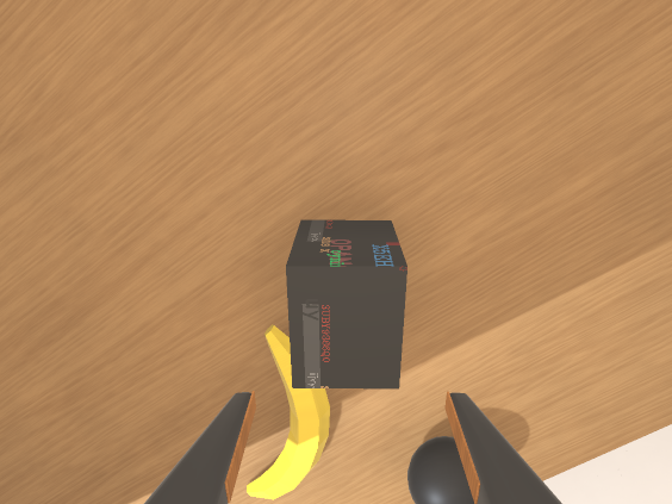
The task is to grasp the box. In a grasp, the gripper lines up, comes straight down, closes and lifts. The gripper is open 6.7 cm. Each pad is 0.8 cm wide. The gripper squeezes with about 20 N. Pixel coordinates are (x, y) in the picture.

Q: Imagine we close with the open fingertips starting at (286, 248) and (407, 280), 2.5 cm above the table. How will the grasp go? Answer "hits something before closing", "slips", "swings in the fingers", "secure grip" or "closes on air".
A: secure grip
